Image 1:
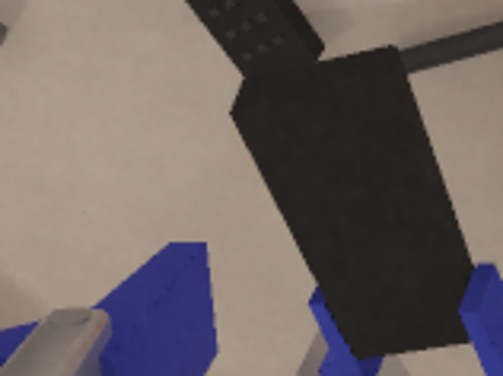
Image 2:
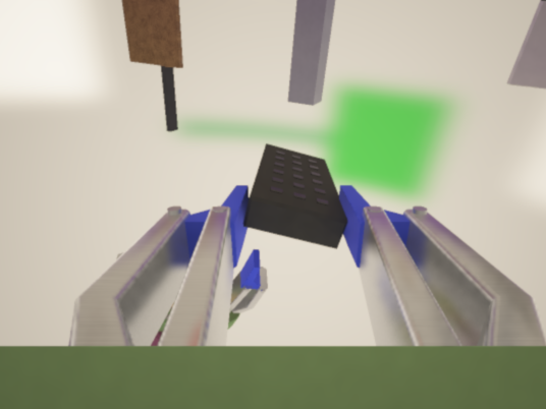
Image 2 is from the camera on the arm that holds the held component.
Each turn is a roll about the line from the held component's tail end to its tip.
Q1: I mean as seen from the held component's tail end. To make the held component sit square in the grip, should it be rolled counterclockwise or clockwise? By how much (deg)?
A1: 15.2 deg counterclockwise

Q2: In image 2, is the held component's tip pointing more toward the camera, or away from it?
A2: Away
